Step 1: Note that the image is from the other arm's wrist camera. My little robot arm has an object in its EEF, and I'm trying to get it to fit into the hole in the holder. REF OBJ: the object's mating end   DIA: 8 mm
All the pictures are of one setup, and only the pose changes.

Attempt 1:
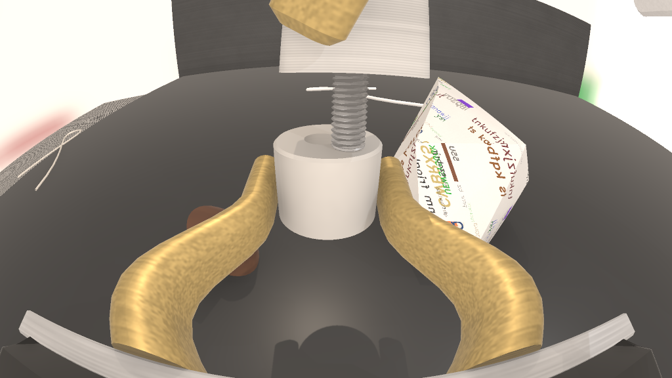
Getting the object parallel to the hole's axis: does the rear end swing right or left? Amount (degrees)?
0.0 degrees

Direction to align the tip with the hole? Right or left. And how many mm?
left, 6 mm
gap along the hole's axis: 0 mm

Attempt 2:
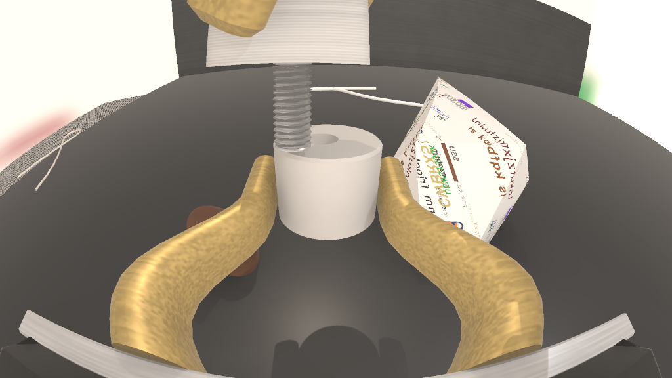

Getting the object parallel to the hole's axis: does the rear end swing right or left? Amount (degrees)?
left, 1.1 degrees

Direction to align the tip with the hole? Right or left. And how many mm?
right, 6 mm
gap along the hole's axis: 2 mm

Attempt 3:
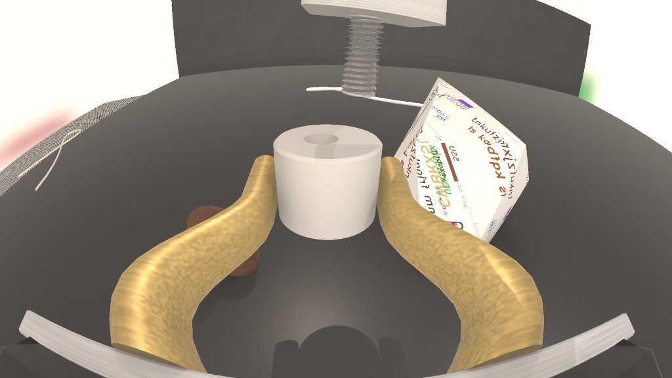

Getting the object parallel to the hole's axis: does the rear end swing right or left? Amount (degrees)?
left, 4.4 degrees

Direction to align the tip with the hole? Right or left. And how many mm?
left, 8 mm
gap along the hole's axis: 12 mm

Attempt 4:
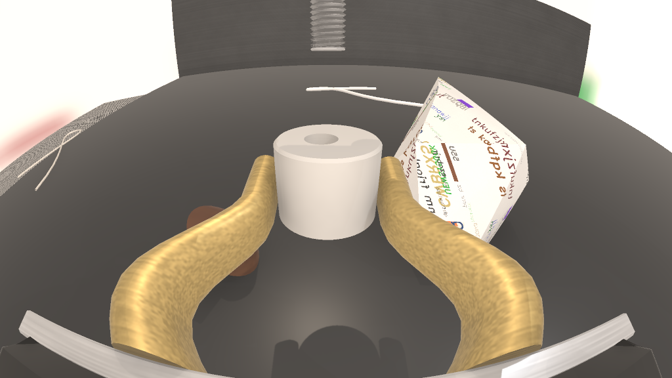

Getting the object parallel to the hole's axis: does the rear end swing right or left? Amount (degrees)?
right, 1.1 degrees

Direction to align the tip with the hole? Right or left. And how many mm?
left, 1 mm
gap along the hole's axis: 21 mm

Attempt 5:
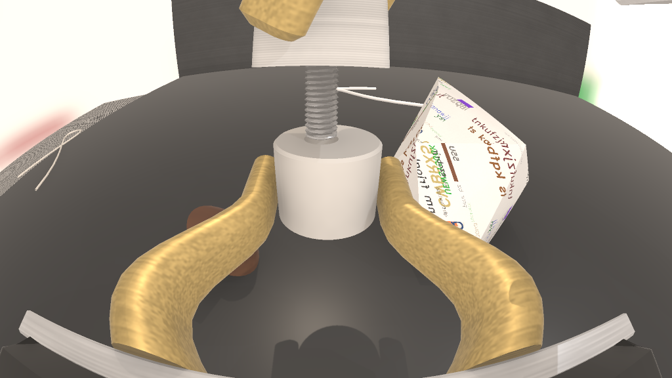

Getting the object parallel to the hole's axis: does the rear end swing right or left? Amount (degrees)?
0.0 degrees

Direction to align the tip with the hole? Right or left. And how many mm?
0 mm
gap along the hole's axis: 1 mm

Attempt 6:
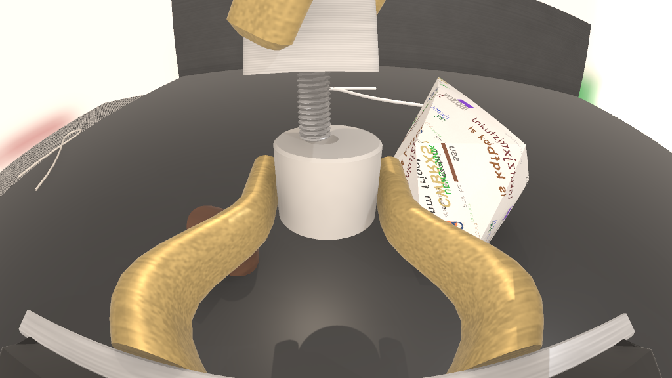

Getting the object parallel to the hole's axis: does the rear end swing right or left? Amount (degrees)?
right, 1.2 degrees

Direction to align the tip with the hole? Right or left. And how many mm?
right, 2 mm
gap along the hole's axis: 0 mm

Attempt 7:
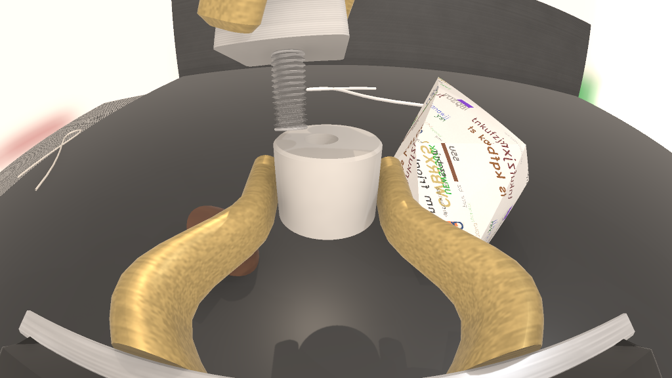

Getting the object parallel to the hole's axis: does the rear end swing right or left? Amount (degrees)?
right, 2.0 degrees

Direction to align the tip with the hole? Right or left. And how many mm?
right, 7 mm
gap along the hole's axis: 4 mm
